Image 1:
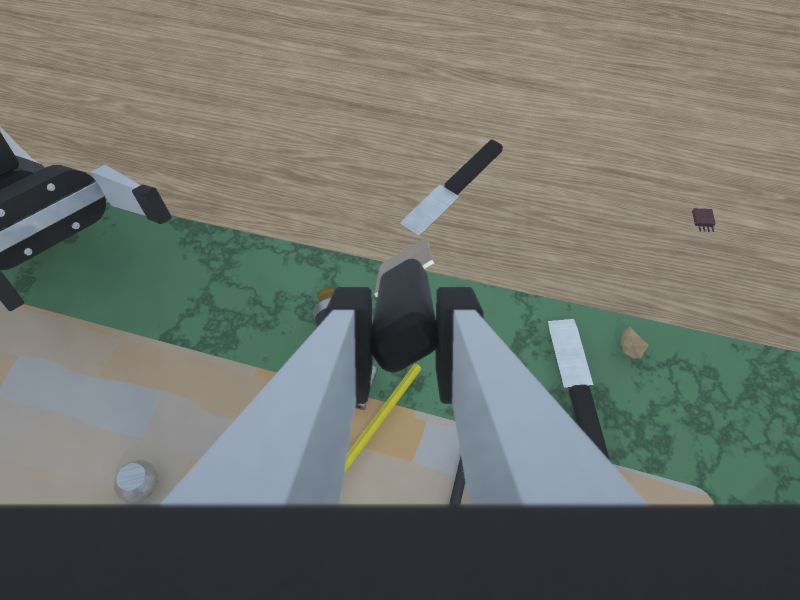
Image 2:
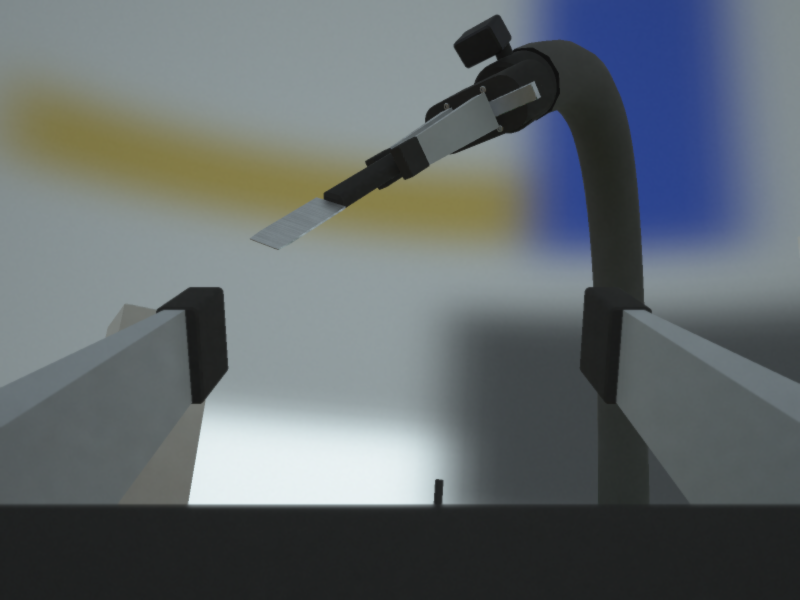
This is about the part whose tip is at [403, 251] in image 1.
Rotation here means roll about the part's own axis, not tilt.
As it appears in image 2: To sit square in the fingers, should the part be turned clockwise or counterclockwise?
counterclockwise
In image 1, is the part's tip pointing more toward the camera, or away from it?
away
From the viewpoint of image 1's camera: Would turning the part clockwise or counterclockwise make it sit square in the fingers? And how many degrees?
clockwise, 31°
